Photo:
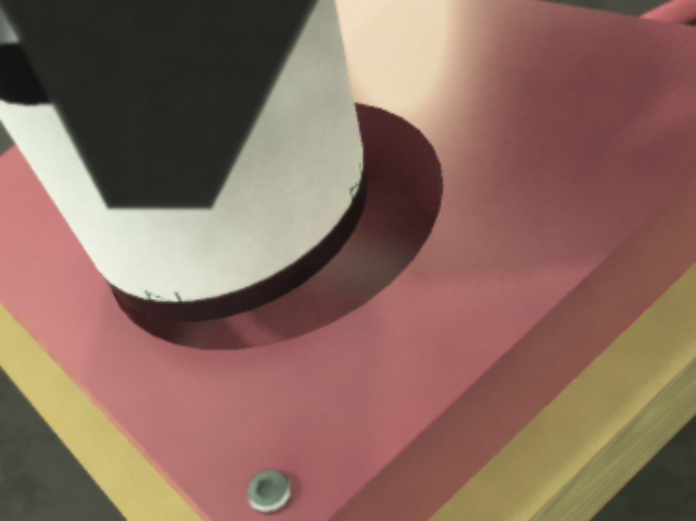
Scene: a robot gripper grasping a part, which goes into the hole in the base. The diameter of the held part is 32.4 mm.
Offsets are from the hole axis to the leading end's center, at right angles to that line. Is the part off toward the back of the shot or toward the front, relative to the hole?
Toward the front
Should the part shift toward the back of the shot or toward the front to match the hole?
Toward the back
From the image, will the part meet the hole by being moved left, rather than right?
No
